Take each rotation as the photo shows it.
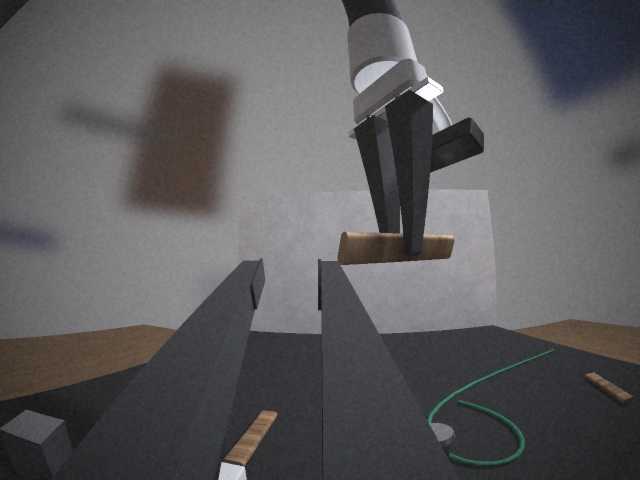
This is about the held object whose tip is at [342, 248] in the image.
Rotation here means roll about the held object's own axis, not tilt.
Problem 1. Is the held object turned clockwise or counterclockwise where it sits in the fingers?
Clockwise
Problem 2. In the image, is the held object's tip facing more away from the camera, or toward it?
Toward
